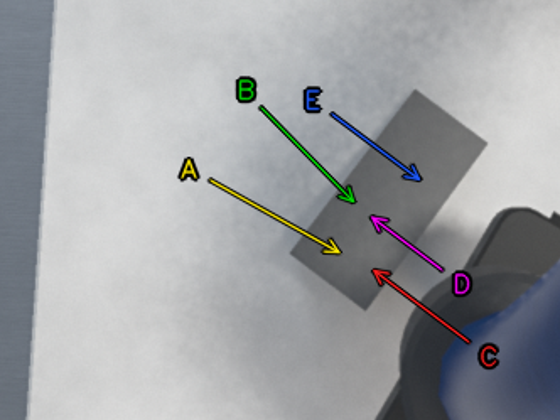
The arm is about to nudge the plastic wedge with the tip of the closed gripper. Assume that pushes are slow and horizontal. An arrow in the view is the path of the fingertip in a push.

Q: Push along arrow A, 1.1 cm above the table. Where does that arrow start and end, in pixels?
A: From (210, 180) to (338, 252)

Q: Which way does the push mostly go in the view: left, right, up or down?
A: right

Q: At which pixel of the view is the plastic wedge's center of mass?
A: (374, 219)

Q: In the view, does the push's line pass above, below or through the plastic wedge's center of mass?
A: Below it

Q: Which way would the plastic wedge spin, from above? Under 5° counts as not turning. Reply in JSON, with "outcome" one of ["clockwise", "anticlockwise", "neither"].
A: {"outcome": "anticlockwise"}
